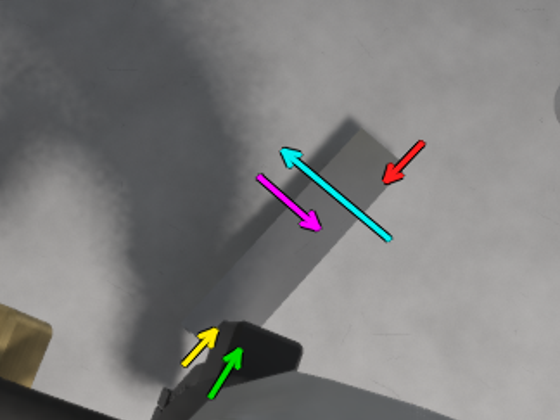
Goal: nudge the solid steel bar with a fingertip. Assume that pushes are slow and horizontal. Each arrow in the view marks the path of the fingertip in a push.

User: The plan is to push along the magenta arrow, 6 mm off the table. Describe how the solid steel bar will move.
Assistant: It slides, and turns clockwise by about 25° (seen from above).
